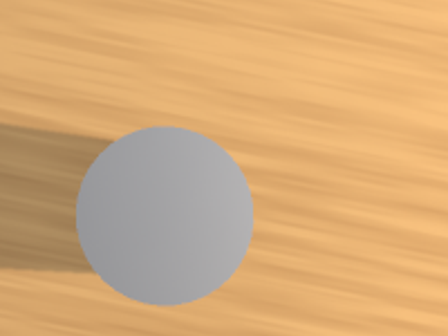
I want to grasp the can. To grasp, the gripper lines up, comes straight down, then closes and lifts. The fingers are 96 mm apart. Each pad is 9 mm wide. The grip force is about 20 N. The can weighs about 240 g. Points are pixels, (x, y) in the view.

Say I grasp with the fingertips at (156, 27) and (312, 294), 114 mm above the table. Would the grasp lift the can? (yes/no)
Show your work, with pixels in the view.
Way in: clear.
The fingers overlap it by 20 mm from their tips.
They only catch its edge, so the first finger pushes it aside.
Answer: no
